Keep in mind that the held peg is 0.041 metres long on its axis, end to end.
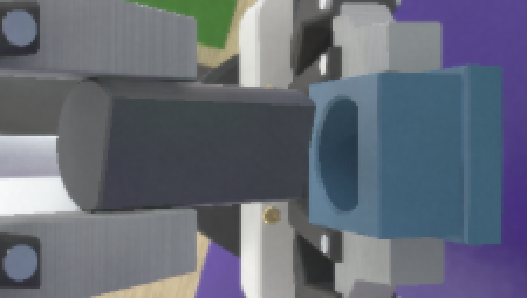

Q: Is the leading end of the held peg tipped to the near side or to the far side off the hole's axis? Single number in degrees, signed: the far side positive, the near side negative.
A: +20.1

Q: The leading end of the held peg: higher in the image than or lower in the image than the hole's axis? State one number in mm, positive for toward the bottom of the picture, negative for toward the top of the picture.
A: -1.9

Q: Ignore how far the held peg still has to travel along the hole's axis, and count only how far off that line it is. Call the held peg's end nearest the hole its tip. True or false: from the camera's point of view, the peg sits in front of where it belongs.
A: True

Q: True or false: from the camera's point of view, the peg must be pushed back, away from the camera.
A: True

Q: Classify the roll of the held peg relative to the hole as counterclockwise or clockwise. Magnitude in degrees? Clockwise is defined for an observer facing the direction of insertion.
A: 12.8° clockwise
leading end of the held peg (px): (288, 145)
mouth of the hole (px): (340, 154)
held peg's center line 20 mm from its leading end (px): (199, 145)
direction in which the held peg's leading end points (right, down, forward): [0.80, -0.01, 0.60]
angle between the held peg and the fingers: 0.0°

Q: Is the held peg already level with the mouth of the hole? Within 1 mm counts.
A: no
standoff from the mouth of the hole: 11.8 mm
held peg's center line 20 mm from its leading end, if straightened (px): (181, 145)
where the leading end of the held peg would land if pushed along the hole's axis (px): (348, 144)
